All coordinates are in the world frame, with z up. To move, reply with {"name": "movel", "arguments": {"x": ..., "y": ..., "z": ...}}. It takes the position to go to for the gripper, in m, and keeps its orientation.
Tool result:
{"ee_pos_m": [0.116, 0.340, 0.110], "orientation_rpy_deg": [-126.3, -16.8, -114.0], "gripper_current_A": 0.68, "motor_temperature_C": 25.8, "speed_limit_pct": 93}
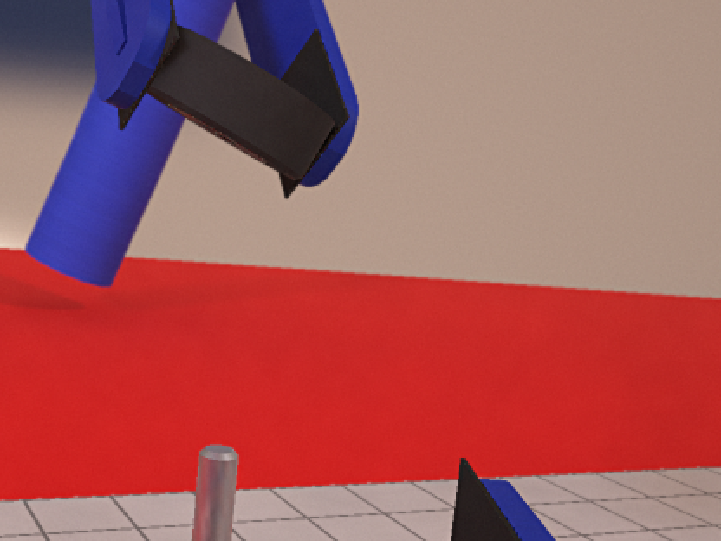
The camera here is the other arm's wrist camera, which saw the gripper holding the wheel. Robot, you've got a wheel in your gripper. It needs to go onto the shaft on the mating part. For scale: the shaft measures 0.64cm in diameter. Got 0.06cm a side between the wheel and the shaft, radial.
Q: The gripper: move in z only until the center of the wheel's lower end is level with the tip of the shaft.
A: {"name": "movel", "arguments": {"x": 0.116, "y": 0.340, "z": 0.060}}
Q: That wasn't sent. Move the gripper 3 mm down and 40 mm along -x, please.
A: {"name": "movel", "arguments": {"x": 0.076, "y": 0.340, "z": 0.107}}
